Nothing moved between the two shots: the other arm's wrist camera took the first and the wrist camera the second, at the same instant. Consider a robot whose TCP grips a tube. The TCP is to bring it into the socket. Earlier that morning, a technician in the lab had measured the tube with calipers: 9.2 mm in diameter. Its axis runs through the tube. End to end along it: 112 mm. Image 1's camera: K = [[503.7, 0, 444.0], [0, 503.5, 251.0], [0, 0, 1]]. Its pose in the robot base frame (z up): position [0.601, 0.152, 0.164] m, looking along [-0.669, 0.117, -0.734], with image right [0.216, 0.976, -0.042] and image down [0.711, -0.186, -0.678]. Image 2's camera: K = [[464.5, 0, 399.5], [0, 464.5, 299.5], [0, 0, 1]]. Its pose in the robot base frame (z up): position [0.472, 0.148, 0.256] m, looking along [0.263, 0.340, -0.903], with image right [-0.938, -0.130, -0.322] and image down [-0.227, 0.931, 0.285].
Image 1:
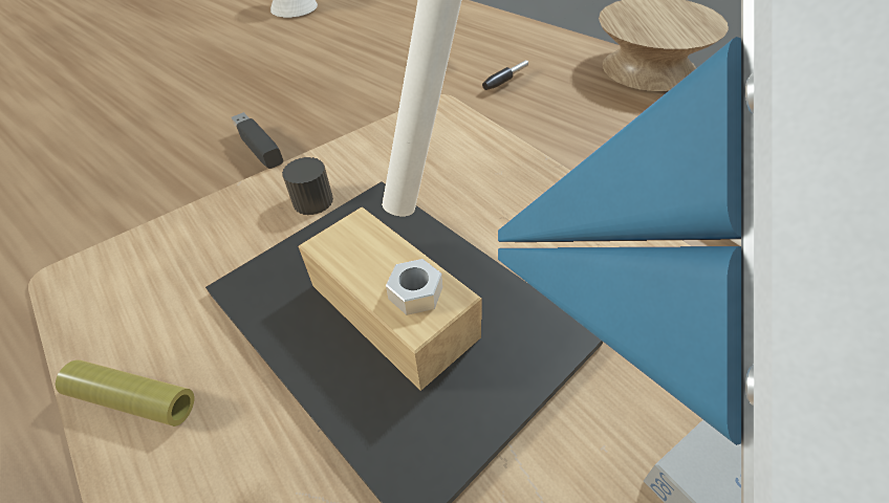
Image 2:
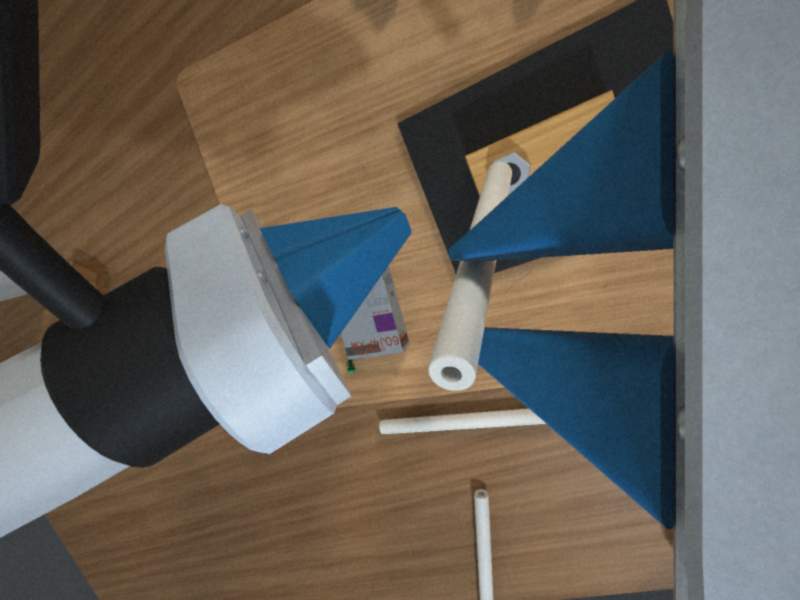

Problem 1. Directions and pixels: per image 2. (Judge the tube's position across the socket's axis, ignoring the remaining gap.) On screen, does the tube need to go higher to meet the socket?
No
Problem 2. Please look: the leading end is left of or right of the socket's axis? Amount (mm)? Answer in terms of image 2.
0.3 mm left
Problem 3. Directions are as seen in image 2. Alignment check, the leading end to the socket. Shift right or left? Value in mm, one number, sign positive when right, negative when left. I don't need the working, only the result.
0.3
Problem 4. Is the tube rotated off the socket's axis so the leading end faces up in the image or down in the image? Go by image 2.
Up
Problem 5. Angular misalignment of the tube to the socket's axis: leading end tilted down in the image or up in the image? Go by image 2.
Up
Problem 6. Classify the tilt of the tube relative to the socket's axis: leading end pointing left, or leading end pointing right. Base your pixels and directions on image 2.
Left
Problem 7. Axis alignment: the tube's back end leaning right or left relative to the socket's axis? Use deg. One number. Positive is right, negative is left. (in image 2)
3
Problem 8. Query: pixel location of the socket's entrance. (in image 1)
(413, 278)
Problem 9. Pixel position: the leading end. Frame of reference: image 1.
(398, 206)
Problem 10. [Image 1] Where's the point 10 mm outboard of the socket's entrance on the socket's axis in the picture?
(411, 258)
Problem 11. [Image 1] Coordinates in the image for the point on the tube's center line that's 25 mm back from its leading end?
(415, 124)
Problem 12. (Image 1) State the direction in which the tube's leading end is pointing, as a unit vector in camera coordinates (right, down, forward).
[-0.22, 0.77, 0.60]
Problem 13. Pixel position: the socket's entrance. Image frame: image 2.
(509, 174)
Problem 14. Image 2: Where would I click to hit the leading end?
(499, 173)
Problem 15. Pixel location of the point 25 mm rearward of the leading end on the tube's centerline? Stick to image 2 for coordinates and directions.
(493, 198)
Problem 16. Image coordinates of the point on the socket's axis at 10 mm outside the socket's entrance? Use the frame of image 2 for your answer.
(506, 175)
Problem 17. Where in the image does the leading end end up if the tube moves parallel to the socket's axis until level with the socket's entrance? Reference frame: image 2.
(509, 170)
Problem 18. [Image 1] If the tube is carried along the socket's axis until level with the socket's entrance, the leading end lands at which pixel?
(409, 280)
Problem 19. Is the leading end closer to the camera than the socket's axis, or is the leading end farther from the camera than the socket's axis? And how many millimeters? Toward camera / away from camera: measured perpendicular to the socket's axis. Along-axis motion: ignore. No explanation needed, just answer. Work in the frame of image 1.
0.6 mm closer
